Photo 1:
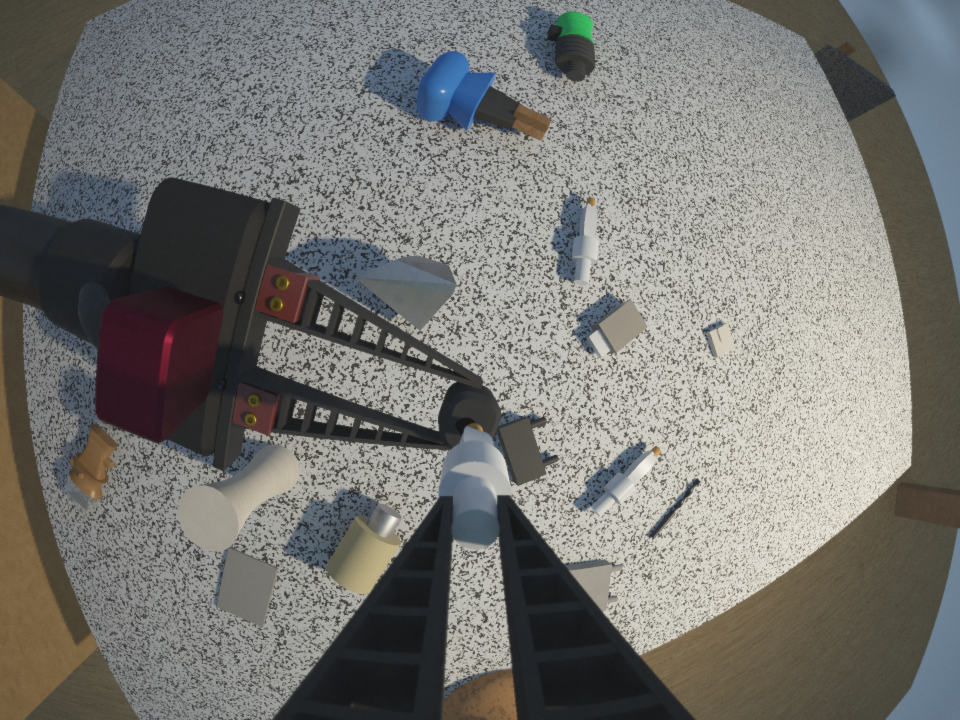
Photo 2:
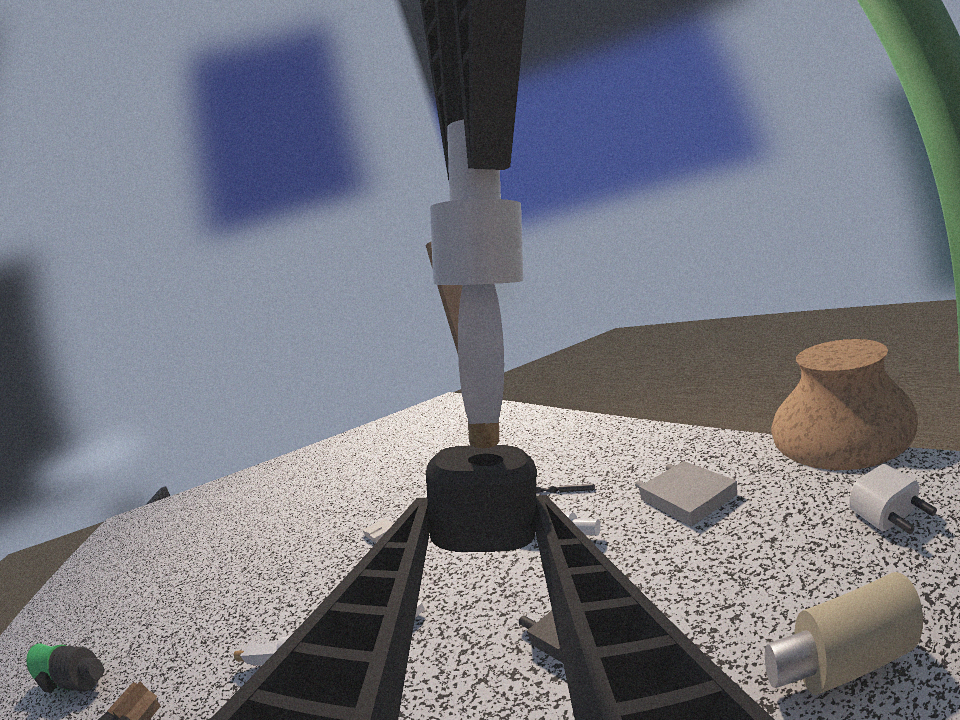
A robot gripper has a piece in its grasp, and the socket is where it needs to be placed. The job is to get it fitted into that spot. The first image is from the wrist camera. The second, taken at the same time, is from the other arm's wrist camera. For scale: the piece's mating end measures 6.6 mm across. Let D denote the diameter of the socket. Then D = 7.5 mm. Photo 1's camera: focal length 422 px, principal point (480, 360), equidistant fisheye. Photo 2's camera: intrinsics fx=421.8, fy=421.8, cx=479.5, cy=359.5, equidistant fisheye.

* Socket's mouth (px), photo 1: (465, 427)
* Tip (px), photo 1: (473, 431)
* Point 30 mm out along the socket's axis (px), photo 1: (475, 463)
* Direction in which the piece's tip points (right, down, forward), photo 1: [-0.02, -0.15, 0.99]
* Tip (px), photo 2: (484, 442)
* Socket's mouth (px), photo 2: (485, 459)
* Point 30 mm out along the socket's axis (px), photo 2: (483, 314)
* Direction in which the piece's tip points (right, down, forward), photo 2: [0.04, 0.97, 0.24]
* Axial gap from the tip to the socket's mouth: 3.1 mm
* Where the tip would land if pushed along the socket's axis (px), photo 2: (484, 455)
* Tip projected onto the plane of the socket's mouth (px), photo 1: (472, 428)

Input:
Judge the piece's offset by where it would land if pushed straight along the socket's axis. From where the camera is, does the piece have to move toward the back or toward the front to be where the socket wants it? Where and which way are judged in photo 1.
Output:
front

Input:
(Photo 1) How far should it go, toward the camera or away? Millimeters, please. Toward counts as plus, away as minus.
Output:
+1.3 mm

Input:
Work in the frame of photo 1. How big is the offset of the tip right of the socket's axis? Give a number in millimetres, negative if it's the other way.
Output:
2.3

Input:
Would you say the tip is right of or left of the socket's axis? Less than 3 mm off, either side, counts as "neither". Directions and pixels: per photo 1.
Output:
neither

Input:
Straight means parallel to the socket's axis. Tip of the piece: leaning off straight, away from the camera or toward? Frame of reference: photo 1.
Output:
Away

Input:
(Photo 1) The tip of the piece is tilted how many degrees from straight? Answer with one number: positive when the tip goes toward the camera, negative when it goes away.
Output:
-5°

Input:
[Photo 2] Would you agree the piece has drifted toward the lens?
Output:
No

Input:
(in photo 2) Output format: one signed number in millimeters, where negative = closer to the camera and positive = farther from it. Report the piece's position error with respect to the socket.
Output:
2.6
